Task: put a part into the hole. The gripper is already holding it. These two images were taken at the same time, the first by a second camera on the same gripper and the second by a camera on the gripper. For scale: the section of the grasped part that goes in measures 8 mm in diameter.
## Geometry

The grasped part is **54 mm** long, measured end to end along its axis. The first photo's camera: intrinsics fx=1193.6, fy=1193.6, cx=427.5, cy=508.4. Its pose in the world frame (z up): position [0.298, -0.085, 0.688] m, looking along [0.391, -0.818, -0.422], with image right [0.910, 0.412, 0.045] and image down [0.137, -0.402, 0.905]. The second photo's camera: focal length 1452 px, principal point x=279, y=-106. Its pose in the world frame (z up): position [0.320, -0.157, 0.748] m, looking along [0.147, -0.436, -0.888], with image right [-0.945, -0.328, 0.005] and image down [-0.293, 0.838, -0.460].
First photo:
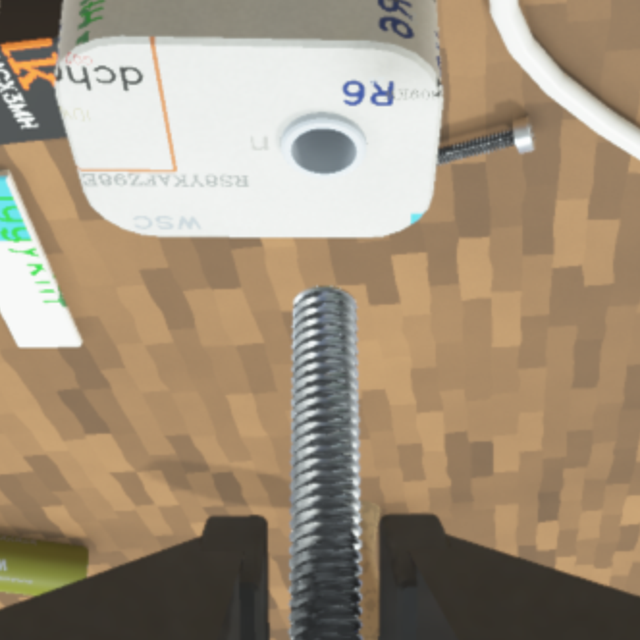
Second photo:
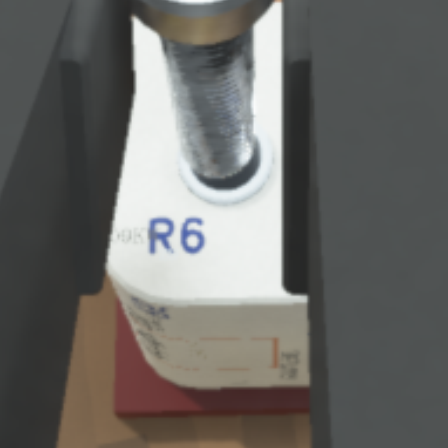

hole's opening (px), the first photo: x=323, y=151
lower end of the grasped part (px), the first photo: x=325, y=303
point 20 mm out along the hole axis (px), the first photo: x=325, y=269
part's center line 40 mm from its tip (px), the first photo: x=325, y=605
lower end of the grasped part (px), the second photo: x=217, y=141
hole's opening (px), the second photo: x=224, y=155
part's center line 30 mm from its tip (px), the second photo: x=207, y=45
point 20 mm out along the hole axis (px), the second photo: x=219, y=101
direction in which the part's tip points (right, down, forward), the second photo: [-0.01, 0.43, 0.90]
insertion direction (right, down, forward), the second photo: [0.00, 0.46, 0.89]
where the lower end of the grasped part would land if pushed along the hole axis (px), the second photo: x=225, y=220
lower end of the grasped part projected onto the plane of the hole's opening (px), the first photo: x=322, y=108

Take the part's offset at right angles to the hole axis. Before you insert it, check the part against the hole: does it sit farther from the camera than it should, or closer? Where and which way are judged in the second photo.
Closer

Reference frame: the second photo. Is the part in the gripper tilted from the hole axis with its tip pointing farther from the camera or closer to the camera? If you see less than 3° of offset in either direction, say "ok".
ok

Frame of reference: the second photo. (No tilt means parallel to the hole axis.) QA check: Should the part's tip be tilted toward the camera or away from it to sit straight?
The tip should be tilted 2.2° toward the camera.
